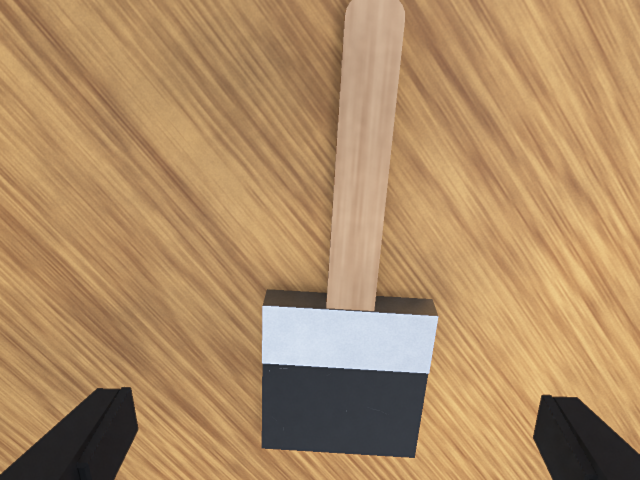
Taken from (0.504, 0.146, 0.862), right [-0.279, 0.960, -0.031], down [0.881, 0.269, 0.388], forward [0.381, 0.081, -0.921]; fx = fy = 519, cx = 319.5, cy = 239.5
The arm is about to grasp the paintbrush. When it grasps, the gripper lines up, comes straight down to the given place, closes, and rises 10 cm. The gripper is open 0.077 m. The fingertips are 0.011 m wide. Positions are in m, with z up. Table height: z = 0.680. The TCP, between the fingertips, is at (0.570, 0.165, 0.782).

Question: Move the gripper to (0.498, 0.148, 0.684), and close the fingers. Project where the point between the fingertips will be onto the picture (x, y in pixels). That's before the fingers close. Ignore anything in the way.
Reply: (349, 4)

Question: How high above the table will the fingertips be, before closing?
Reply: 0.004 m

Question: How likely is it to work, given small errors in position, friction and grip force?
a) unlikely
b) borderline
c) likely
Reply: c

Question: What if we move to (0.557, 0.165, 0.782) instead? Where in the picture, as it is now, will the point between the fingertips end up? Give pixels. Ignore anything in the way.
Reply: (354, 356)

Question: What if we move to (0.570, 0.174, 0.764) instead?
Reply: (371, 363)

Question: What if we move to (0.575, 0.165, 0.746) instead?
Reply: (329, 328)

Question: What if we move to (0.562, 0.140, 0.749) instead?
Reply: (244, 266)

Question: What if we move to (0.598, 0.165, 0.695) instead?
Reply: (313, 302)

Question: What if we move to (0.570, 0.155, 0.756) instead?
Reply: (294, 323)
